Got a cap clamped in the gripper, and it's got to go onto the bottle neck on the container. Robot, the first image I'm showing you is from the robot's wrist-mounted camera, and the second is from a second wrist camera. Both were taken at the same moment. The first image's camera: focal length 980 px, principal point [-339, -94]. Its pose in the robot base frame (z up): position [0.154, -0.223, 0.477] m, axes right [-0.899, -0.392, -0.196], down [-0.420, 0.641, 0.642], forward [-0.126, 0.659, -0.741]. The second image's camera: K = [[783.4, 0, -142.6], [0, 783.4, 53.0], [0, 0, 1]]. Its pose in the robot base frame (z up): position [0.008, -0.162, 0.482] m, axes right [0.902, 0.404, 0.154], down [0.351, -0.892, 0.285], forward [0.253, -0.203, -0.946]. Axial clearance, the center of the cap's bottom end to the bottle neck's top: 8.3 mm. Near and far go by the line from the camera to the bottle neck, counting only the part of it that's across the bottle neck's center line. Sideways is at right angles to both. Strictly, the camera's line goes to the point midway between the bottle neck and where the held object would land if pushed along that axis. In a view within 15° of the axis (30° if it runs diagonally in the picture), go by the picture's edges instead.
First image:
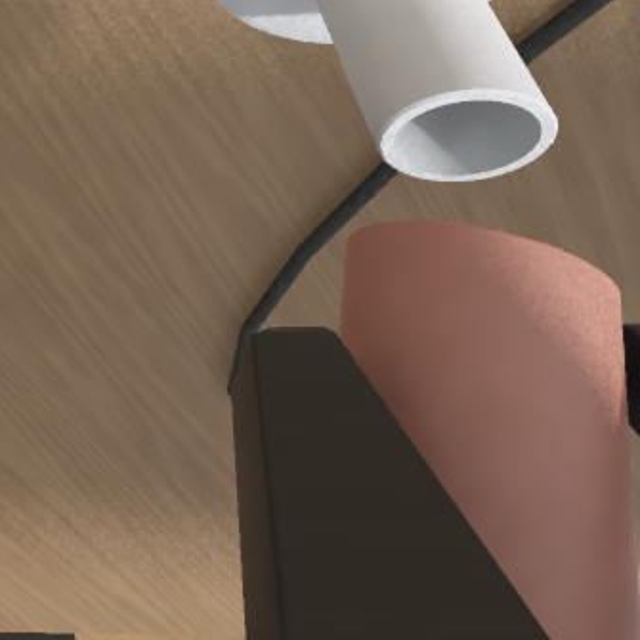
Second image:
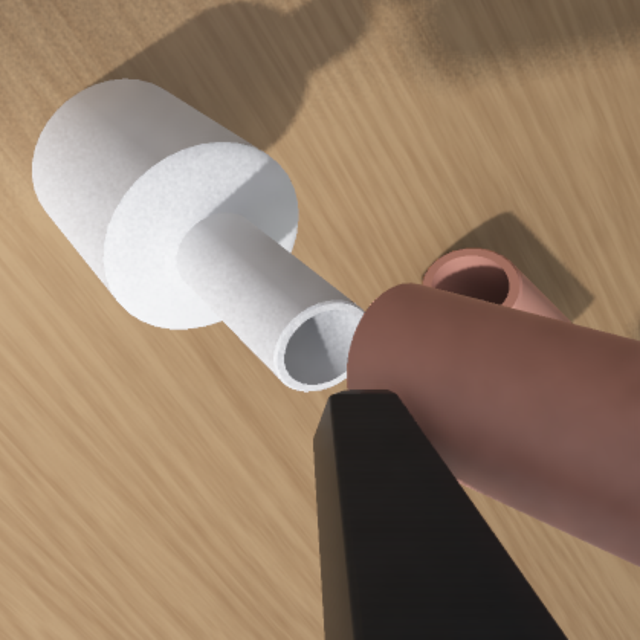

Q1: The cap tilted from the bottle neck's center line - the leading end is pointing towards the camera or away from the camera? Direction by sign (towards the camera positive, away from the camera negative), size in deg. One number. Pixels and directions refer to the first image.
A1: +5

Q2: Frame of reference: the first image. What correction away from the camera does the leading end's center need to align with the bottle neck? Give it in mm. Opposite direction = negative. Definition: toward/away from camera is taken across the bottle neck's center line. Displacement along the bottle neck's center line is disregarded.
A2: -3

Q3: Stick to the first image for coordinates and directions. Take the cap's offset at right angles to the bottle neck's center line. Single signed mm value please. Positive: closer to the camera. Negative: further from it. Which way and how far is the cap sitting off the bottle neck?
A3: -3

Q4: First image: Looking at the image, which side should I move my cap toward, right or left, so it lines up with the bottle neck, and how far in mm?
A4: Right, 3 mm

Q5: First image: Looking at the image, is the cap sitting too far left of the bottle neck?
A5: Yes

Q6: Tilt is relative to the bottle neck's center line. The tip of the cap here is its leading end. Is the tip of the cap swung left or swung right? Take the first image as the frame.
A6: It's swung right.

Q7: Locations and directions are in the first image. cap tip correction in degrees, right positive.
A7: -20
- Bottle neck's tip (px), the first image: [465, 139]
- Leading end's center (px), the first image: [473, 267]
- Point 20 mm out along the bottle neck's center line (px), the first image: [602, 410]
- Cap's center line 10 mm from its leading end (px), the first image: [472, 409]
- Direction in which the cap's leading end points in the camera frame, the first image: [0.40, -0.78, 0.48]
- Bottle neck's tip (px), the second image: [324, 347]
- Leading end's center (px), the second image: [401, 364]
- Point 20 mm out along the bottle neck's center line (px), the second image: [504, 508]
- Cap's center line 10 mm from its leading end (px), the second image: [526, 409]
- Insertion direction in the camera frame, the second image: [-0.15, -0.29, 0.95]
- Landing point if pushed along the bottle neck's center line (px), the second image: [336, 311]
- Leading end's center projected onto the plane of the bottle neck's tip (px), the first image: [429, 171]
